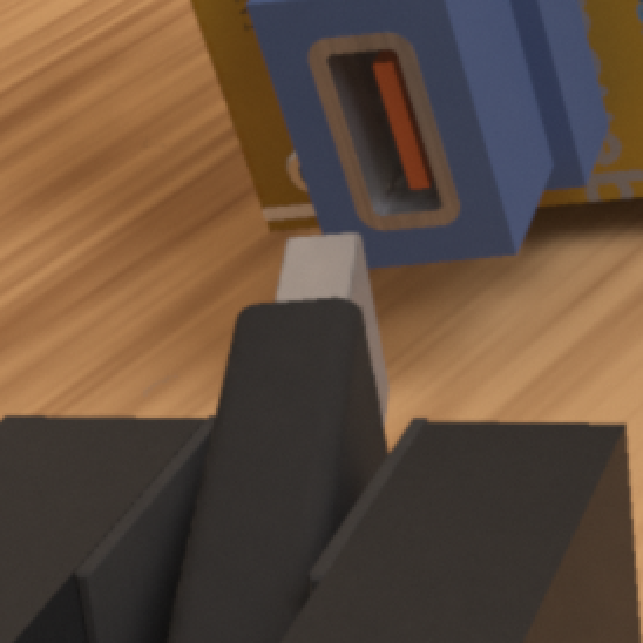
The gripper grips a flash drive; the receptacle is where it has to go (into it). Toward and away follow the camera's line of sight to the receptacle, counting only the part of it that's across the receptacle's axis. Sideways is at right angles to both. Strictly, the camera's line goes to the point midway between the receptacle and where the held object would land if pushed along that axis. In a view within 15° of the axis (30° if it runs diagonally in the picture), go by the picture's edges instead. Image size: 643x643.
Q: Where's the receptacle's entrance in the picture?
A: [385, 133]
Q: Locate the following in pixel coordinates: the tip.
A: [339, 315]
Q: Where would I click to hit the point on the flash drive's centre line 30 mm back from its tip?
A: [293, 613]
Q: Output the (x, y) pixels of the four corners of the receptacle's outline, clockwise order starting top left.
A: [324, 54], [396, 47], [444, 209], [375, 215]
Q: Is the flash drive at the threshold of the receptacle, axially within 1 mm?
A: no
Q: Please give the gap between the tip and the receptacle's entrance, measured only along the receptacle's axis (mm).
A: 16.1 mm
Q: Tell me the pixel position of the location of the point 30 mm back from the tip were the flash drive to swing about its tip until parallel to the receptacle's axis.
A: [186, 614]
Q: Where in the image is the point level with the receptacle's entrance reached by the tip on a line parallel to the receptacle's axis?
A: [402, 191]
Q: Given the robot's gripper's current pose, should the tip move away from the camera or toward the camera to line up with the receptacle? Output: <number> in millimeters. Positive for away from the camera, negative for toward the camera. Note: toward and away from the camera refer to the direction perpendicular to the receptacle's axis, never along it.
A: -3.5
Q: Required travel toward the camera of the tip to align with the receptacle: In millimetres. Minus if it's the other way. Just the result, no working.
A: +3.5
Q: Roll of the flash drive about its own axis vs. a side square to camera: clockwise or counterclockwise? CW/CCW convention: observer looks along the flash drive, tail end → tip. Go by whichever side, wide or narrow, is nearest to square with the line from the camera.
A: counterclockwise
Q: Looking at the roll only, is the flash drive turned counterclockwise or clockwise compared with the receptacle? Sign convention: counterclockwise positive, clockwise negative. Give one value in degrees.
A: -7
